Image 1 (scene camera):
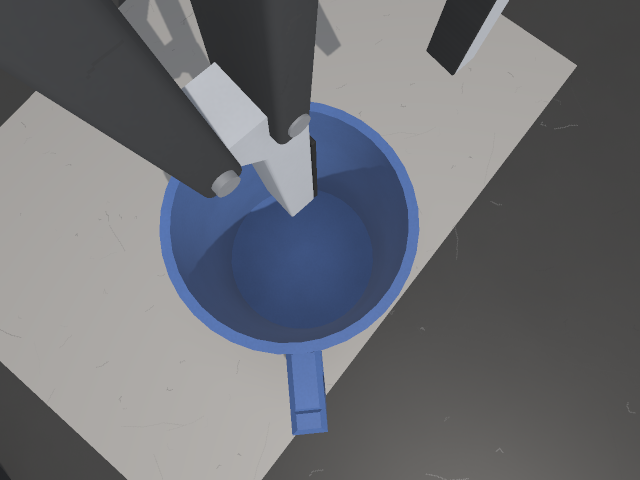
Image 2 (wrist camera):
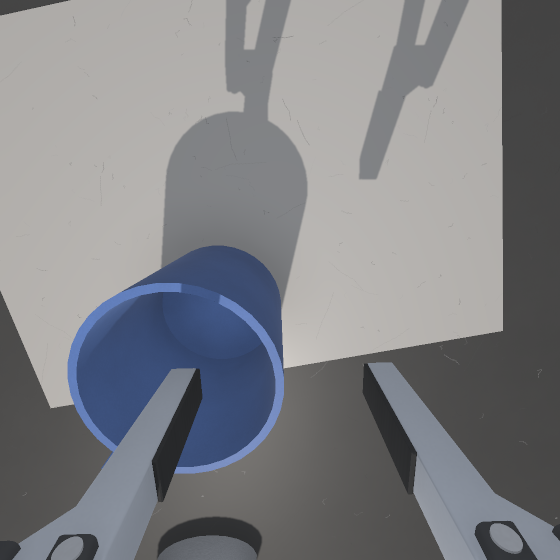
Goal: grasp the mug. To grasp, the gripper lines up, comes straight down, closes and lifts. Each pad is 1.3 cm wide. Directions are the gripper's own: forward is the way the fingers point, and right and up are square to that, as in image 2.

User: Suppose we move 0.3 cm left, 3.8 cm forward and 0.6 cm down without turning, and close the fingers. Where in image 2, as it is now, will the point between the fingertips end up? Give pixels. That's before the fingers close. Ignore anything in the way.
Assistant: (274, 349)

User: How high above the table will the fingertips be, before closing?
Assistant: 6.7 cm

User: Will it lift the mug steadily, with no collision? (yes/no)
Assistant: yes

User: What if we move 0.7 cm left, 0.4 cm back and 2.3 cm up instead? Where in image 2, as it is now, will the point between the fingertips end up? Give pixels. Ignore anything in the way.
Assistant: (260, 329)
